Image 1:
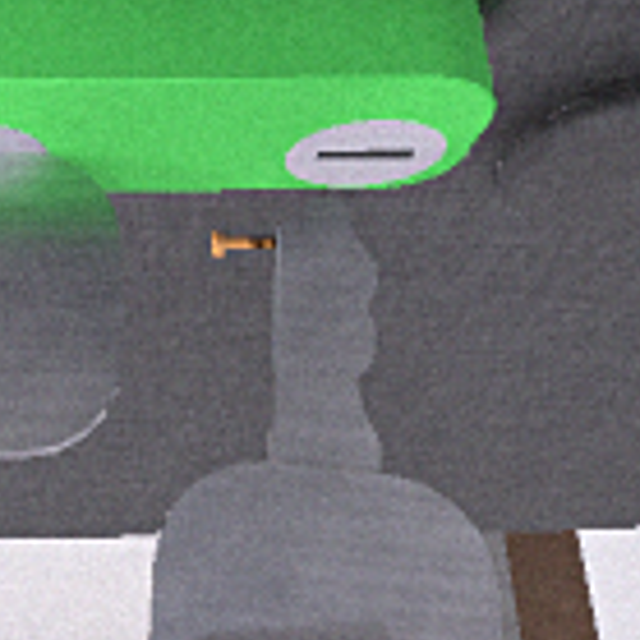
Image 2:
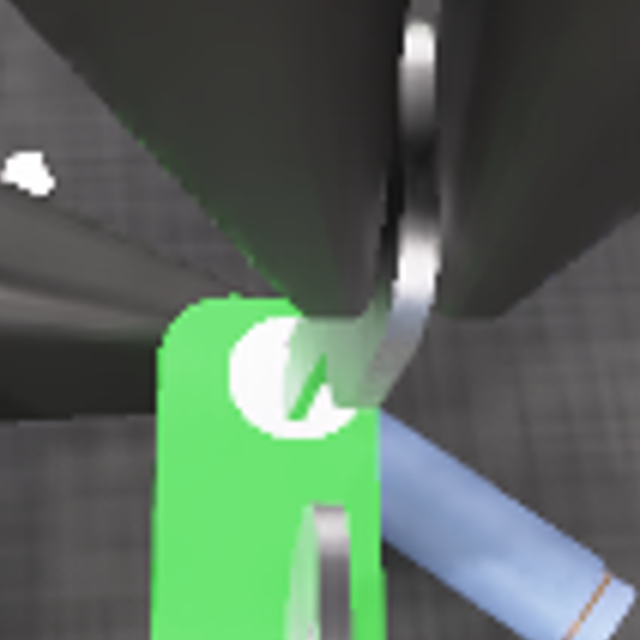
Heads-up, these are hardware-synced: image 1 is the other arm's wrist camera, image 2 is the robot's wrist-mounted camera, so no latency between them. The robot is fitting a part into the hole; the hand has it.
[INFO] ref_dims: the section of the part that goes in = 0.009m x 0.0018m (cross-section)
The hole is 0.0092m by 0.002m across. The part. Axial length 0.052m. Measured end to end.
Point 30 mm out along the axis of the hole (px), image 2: (329,222)
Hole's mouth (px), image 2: (296,377)
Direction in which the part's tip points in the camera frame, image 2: [-0.16, 0.32, 0.93]
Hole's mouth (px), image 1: (364,154)
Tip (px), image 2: (289,390)
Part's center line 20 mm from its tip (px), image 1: (324,420)
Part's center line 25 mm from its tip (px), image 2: (341,288)
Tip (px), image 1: (327,201)
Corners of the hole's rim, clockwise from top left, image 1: (318,150), (415,149), (410,158), (314,159)
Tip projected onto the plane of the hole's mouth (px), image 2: (284,413)

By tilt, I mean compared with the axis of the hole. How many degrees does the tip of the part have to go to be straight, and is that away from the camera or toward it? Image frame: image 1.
3.6°, away from the camera

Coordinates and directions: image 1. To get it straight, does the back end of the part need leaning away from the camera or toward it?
Toward the camera

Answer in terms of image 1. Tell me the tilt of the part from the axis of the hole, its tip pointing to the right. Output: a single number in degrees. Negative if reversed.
7.0

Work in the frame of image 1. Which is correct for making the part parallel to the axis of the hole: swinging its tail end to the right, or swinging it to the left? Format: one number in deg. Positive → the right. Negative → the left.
7.0
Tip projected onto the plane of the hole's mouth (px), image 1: (321,148)

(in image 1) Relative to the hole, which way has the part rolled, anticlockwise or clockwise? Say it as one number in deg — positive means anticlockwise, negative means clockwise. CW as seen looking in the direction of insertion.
0.0
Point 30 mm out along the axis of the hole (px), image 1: (408,477)

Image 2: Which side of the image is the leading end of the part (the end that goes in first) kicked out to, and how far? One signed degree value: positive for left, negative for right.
6.3°
